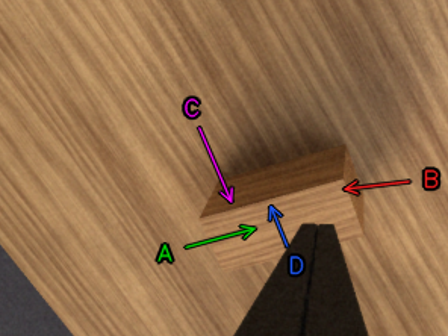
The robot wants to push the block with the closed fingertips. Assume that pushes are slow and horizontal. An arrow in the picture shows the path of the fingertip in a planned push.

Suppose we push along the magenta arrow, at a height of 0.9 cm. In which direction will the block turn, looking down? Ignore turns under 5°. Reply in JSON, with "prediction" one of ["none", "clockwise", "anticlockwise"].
{"prediction": "anticlockwise"}
